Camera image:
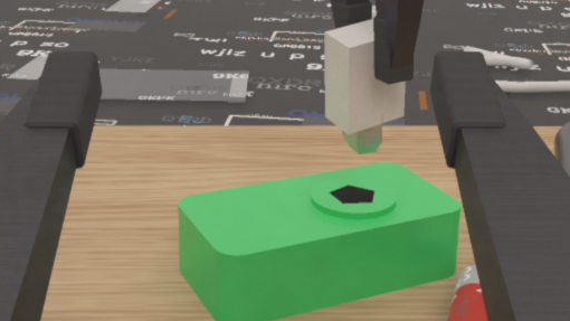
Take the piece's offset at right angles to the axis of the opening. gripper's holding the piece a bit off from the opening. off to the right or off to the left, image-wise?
to the right
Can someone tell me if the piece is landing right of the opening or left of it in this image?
It's landing right of it.
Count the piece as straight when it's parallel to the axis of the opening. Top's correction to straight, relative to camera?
11.2° away from the camera.
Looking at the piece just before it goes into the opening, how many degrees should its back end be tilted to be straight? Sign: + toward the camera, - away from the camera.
-11.2°
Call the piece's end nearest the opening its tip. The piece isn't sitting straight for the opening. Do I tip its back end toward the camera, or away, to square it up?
Away
